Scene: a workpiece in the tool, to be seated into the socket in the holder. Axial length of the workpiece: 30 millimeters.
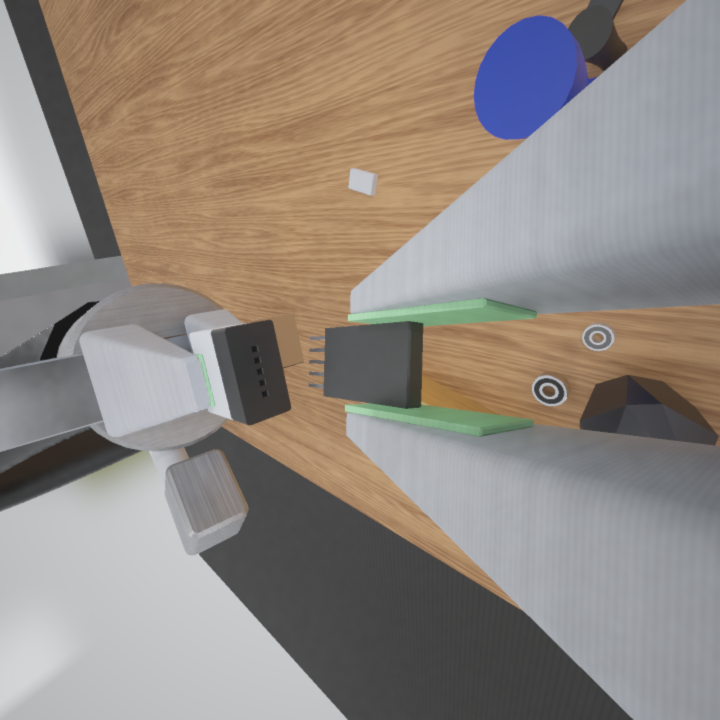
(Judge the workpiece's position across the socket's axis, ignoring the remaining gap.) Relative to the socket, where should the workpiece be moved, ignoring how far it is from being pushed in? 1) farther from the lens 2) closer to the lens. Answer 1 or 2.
2

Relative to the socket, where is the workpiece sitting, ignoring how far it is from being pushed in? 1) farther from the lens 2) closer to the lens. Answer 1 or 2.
1

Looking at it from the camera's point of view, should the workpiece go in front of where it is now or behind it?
front

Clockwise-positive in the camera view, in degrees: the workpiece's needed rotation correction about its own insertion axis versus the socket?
-15°

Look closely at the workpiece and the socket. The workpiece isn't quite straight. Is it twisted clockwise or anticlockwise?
clockwise

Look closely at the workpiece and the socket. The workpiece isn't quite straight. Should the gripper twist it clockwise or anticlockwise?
anticlockwise

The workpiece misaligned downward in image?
No

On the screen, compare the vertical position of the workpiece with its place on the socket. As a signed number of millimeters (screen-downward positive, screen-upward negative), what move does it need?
+2.8 mm

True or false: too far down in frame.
False
